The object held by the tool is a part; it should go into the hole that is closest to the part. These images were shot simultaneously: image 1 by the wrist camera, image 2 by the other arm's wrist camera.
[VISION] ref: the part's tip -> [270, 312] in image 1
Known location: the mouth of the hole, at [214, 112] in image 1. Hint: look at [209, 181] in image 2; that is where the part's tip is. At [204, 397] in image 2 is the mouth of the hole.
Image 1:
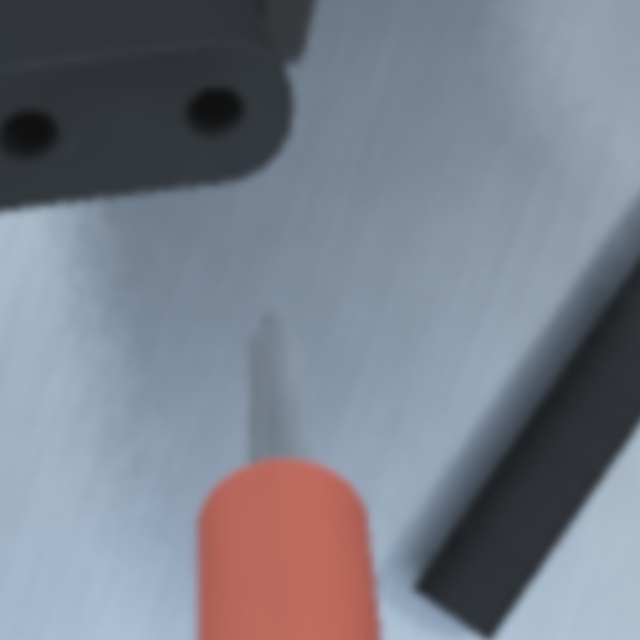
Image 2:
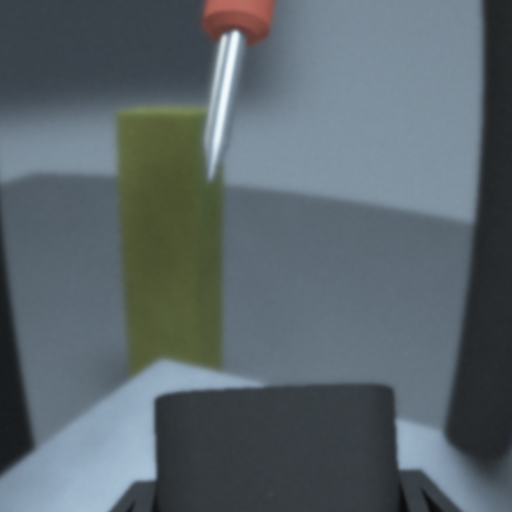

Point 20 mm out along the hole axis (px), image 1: [251, 214]
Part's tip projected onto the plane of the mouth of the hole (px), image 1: [197, 101]
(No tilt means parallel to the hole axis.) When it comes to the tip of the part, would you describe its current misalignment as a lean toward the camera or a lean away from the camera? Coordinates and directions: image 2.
Away
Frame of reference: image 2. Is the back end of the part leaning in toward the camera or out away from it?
toward
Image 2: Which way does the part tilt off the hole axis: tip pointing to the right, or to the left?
Left
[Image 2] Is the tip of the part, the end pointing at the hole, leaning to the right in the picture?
No
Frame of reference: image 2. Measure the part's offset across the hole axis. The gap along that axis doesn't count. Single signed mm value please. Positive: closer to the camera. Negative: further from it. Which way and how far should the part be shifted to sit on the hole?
-1.8
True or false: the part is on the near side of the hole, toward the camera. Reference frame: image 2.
True
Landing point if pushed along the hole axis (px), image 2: [214, 395]
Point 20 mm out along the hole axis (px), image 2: [201, 282]
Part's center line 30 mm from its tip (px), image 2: [233, 39]
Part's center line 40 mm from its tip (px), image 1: [286, 591]
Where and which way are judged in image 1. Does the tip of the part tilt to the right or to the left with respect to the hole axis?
Right
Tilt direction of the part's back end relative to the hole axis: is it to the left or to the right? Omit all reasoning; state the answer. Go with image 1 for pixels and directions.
Left
